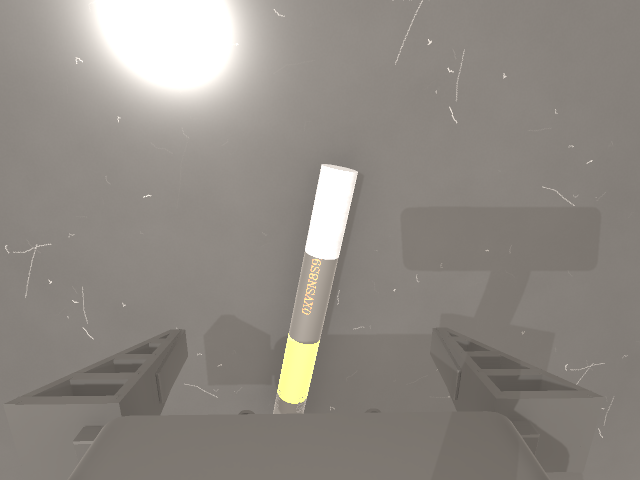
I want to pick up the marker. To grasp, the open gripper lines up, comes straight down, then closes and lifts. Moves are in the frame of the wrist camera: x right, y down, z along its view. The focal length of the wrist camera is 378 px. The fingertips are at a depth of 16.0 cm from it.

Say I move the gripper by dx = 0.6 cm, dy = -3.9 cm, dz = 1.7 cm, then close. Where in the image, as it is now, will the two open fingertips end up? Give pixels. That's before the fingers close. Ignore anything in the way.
[212, 247] and [432, 247]

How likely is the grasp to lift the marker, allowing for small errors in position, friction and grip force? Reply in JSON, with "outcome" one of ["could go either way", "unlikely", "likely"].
{"outcome": "likely"}

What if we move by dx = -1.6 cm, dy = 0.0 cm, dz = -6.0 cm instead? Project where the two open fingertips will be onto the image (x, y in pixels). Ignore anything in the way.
[43, 404] and [435, 400]

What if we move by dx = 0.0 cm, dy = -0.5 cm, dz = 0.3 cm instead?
[189, 330] and [429, 328]
